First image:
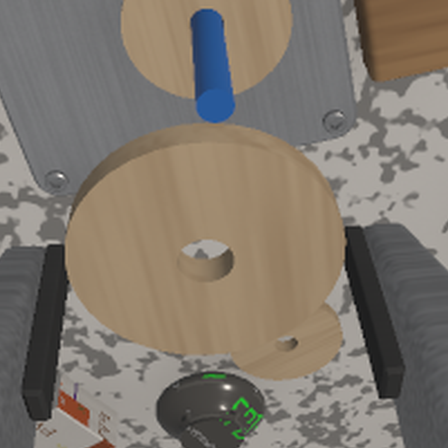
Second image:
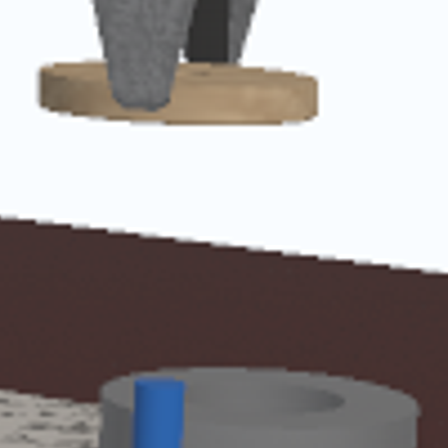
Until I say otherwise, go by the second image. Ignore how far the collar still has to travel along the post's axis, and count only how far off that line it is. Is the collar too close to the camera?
No.
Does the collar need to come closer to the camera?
Yes.
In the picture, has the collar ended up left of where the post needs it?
No
